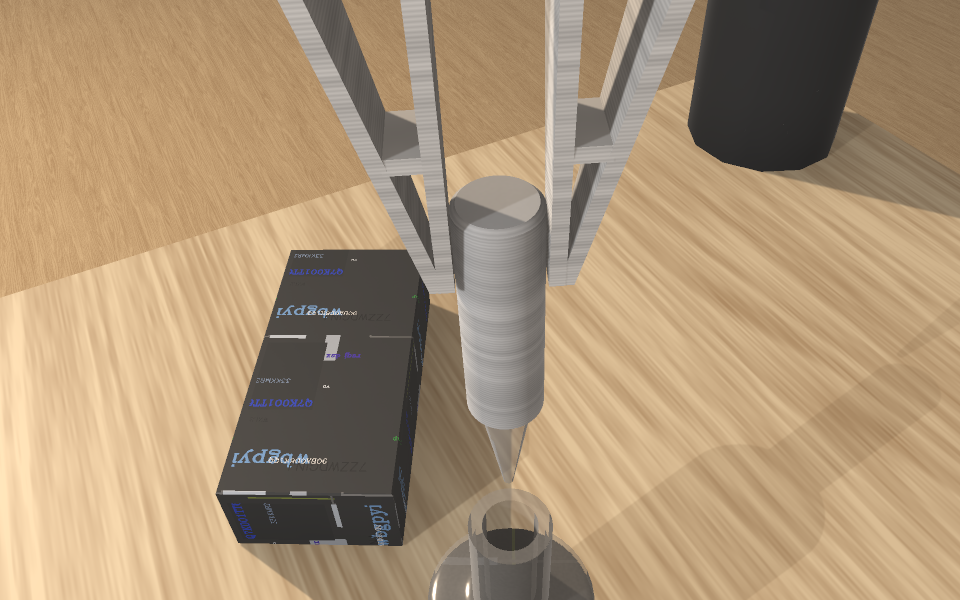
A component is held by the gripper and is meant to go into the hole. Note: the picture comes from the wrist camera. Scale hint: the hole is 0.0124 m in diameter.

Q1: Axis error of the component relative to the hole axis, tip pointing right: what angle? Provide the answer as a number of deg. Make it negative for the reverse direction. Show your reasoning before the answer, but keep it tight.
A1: Tip at x=508, y=479
50 mm back along its center line: x=502, y=330
If it were straight, that would be at x=506, y=325
The difference has a component of 4.3 px left
At about 5.46 px/mm, that's 4.3 / 5.46 = 0.8 mm
Its rear end leans asin(0.8 / 50) = 1° that way, so its tip points right
Final answer: 1

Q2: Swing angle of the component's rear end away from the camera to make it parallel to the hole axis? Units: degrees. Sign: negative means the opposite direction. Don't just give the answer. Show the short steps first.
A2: If it were straight, the component would be seen about 34° from end-on
It's seen about 32° from end-on
Its rear end leans 34 - 32 = 2° closer to the camera, so its tip points farther from the camera
Final answer: 2

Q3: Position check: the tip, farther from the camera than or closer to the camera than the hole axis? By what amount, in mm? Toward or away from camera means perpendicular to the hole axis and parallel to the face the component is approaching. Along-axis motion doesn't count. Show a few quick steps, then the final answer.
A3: Tip at x=508, y=479, hole at x=510, y=525
Gap along the axis ≈ 1.7 mm
Pushed straight in, it lands at x=508, y=483
Its miss has a component of 41.7 px farther from the camera
Scale that way ≈ 3.91 px/mm
Offset = 41.7 / 3.91 = 10.7 mm
Final answer: farther, 10.7 mm

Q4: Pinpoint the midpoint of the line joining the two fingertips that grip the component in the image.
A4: x=500, y=275

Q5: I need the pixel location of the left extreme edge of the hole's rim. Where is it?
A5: x=482, y=525

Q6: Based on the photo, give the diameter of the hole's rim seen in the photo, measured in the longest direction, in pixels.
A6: 57 px

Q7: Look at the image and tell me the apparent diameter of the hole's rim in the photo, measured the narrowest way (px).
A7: 50 px

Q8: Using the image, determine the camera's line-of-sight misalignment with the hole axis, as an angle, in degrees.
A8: 30°

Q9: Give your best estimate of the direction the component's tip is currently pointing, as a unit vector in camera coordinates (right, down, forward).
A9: [0.05, 0.70, 0.71]
